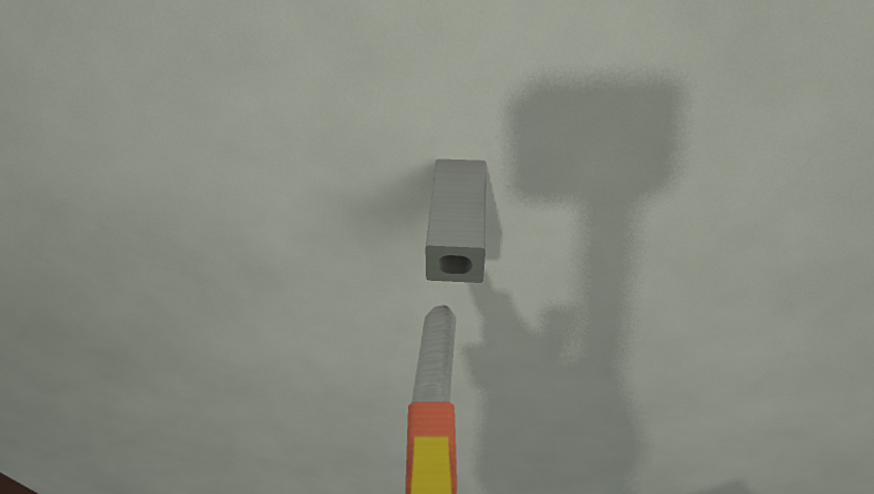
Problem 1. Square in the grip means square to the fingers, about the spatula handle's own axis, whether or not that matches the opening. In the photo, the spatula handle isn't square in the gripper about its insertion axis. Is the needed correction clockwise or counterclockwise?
Clockwise
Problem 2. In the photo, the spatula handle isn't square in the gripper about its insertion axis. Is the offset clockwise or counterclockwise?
Counterclockwise
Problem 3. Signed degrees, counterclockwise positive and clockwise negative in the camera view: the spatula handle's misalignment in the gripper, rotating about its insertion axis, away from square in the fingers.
15.3°
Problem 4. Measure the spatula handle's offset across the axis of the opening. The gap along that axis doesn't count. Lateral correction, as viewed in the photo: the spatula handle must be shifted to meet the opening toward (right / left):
Right
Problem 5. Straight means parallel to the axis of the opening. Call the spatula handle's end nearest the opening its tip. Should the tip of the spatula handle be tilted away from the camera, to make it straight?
No
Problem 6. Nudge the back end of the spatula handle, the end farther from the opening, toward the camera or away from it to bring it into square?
Away from it
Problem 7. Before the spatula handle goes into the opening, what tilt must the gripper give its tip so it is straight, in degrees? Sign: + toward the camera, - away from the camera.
+13.4°
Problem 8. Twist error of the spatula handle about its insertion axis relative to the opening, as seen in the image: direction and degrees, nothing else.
counterclockwise 14.7°
